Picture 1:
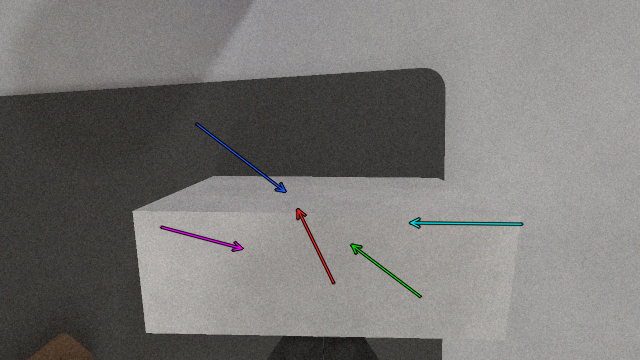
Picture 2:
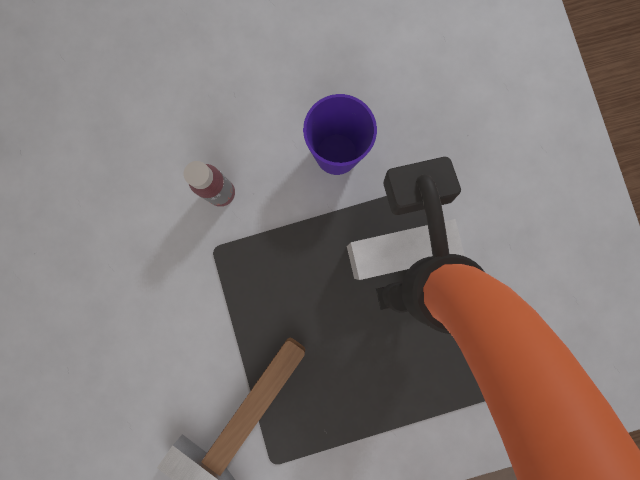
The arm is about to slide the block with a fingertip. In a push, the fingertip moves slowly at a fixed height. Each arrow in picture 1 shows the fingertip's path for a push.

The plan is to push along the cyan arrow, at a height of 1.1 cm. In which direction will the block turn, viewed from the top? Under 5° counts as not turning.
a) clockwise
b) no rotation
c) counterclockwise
b
